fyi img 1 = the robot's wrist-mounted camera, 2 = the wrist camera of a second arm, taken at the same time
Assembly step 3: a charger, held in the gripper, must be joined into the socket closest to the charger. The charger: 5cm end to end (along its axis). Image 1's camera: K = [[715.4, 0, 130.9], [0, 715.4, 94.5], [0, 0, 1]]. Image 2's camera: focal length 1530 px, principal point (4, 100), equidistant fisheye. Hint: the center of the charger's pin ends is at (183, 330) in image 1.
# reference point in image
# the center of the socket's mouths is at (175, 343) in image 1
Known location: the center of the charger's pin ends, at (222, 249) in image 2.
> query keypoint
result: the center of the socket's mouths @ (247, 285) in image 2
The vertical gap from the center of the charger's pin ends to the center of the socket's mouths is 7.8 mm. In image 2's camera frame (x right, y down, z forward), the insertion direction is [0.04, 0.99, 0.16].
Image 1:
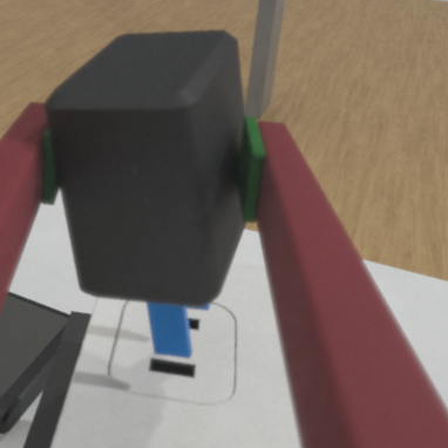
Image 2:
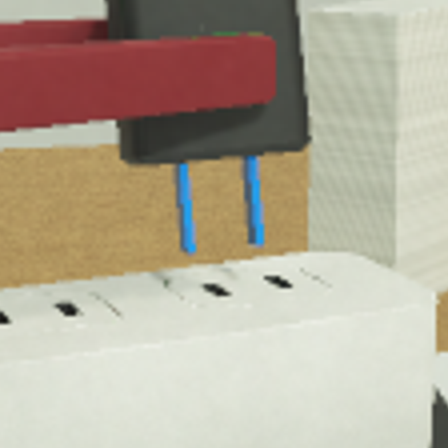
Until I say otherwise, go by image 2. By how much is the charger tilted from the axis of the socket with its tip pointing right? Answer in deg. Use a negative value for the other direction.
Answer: 4.8
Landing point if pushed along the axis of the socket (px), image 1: (179, 365)
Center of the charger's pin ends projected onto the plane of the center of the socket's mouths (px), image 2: (222, 291)
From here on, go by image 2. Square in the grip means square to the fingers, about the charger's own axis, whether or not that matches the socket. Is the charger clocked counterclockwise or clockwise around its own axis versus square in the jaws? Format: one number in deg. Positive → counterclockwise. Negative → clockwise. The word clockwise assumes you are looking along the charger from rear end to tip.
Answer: -15.9
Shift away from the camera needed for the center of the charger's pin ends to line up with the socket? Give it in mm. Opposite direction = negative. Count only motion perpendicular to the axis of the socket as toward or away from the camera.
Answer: 3.4
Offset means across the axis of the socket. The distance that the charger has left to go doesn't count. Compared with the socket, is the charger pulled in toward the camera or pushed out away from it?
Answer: Pulled in
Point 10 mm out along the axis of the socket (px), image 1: (180, 299)
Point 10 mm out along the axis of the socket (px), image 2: (247, 233)
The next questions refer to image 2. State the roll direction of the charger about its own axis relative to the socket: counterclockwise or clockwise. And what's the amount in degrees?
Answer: Clockwise, 11.0°
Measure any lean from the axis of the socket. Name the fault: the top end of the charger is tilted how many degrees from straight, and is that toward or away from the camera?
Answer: 10.6 degrees away from the camera
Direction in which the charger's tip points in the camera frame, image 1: [0.14, 0.93, 0.34]
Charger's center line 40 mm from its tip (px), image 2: (202, 28)
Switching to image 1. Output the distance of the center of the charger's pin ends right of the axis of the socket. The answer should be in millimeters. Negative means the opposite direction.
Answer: 1.2
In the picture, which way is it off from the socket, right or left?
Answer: right
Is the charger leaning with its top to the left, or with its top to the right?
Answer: Top to the left
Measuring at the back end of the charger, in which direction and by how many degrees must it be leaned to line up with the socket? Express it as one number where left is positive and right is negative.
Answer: -11.6°
